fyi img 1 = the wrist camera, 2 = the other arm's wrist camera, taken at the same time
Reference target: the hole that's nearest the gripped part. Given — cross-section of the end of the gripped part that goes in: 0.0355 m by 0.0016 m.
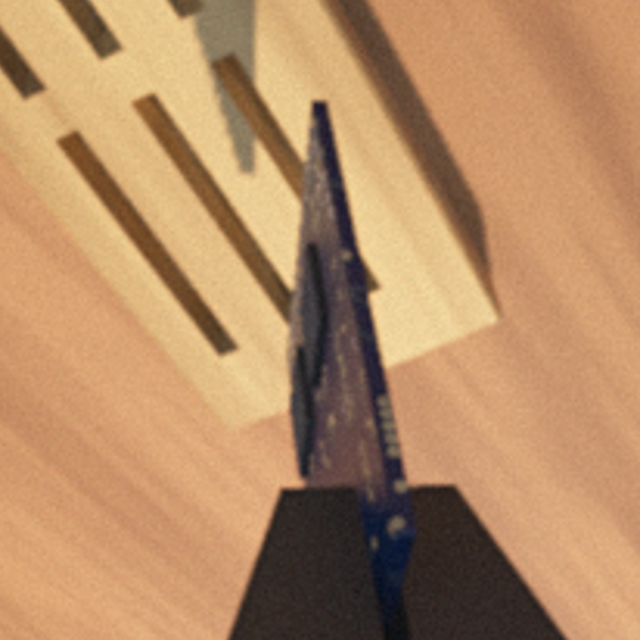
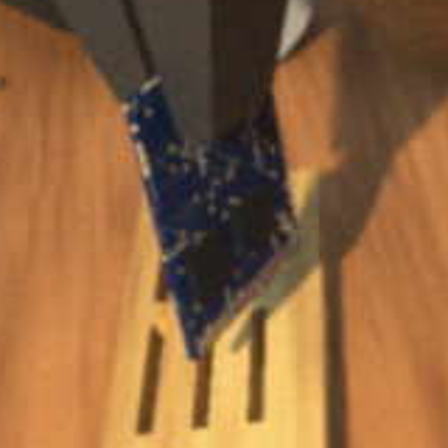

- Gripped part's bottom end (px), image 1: (305, 238)
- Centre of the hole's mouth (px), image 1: (301, 183)
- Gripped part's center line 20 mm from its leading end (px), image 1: (330, 387)
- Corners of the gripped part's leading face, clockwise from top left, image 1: (310, 98), (327, 98), (299, 355), (285, 356)
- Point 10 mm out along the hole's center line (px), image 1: (309, 241)
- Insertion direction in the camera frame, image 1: [0.00, -0.63, 0.78]
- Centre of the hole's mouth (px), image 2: (257, 362)
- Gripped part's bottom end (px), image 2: (247, 302)
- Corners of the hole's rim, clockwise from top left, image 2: (251, 309), (267, 307), (263, 422), (246, 424)
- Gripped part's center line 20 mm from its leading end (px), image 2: (226, 206)
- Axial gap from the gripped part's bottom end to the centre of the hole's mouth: 12 mm
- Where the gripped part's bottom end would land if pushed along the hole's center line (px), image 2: (258, 357)
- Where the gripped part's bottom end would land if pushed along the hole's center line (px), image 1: (296, 171)

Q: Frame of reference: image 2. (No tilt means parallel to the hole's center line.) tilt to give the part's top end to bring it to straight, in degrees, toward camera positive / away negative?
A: -5°

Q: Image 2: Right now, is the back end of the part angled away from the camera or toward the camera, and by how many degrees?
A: Toward the camera, 5 degrees

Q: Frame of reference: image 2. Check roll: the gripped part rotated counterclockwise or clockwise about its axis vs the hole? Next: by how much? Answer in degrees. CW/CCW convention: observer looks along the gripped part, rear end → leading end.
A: 30 degrees clockwise

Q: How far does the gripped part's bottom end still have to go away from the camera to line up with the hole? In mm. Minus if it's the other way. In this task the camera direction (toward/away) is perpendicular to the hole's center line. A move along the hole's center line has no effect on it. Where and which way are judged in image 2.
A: -2

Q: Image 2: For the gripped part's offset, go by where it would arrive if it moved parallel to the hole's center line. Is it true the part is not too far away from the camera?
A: No

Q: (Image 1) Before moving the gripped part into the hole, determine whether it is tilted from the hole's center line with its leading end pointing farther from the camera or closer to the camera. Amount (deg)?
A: 5 degrees closer

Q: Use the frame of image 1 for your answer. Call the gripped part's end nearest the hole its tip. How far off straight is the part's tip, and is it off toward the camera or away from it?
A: 5°, toward the camera

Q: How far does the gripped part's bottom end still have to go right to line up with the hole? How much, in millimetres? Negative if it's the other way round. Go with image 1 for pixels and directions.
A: 0

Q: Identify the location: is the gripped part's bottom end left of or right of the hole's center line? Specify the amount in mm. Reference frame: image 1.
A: 0 mm
